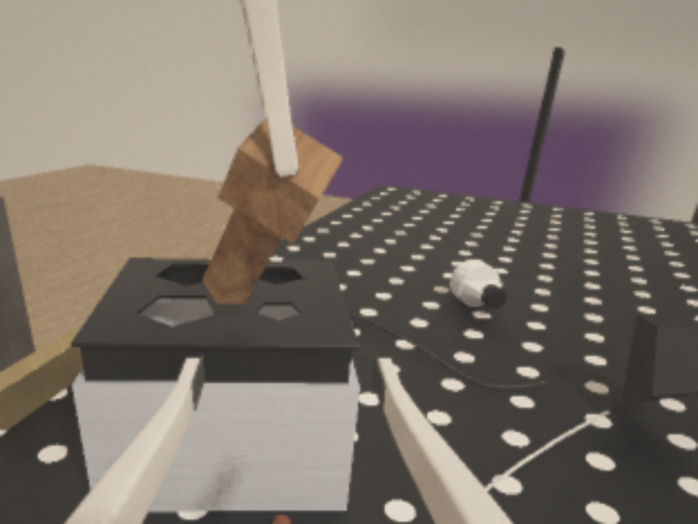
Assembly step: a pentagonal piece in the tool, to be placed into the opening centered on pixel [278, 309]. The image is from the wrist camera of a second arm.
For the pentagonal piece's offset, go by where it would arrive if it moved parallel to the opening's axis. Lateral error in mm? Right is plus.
-27.3 mm
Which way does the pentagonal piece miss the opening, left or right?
left
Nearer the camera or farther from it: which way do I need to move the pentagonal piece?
Farther from it.
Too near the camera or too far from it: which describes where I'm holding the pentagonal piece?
Too near the camera.
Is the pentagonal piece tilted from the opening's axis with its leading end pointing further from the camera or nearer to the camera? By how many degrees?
further, 25.3°
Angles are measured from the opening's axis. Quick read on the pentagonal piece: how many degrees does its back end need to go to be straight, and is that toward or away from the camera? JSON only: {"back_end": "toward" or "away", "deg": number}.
{"back_end": "away", "deg": 25.3}
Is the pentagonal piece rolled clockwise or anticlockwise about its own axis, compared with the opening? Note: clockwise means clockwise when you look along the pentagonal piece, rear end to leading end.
clockwise
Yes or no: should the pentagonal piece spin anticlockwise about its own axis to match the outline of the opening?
yes
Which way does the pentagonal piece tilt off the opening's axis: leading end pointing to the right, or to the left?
left
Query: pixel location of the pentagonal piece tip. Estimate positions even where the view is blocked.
(225, 289)
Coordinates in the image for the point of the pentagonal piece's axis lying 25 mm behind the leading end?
(242, 255)
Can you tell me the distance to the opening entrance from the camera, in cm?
29.7 cm
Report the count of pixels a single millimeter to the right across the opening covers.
1.9
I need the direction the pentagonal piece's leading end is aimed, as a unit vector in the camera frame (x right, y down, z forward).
[-0.40, 0.56, 0.73]
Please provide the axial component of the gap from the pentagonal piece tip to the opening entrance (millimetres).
15.7 mm
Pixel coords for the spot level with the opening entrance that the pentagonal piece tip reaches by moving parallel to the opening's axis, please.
(226, 317)
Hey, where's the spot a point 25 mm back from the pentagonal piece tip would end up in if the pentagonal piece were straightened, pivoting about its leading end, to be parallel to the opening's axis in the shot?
(224, 240)
